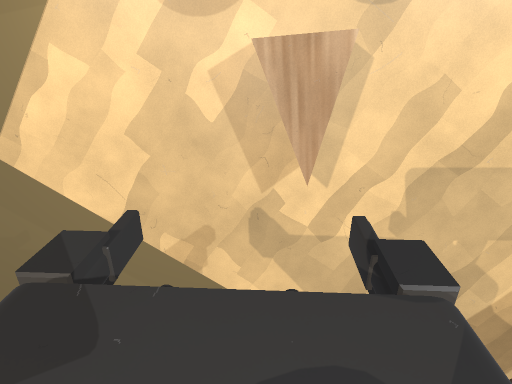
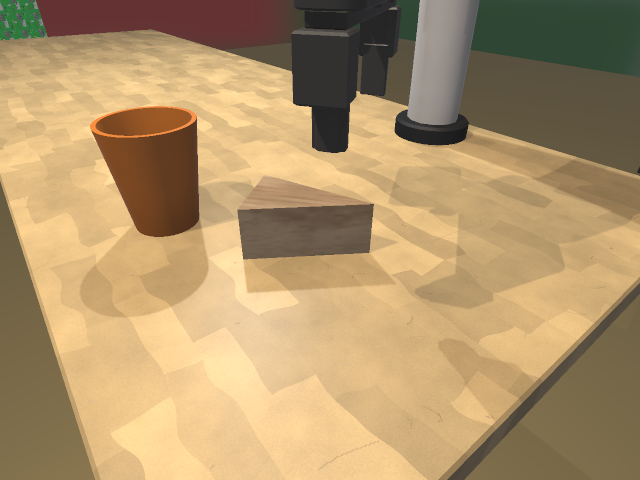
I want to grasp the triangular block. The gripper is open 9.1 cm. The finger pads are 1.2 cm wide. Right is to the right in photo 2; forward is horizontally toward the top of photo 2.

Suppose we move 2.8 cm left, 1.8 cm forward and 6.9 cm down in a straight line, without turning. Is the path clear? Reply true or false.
true
